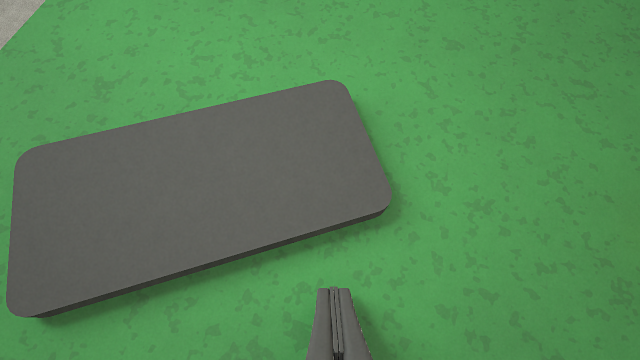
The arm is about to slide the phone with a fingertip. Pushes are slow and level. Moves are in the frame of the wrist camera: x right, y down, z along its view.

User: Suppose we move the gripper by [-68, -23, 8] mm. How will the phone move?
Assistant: It slides, and turns clockwise by about 15° (seen from above).

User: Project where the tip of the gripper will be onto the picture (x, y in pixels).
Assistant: [178, 236]

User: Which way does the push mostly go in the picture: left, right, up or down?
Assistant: left
